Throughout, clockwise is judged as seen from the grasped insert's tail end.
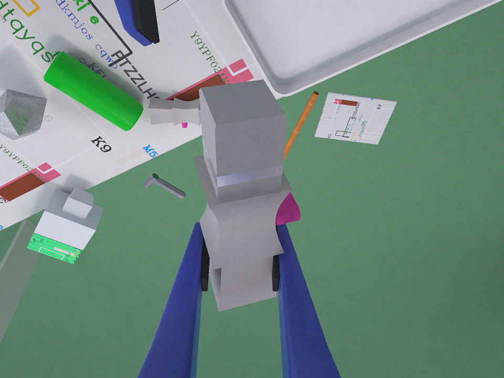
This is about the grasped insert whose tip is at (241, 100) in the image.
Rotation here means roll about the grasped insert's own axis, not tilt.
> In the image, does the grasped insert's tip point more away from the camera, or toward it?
toward

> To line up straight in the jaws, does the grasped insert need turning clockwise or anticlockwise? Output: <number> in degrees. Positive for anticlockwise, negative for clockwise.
16
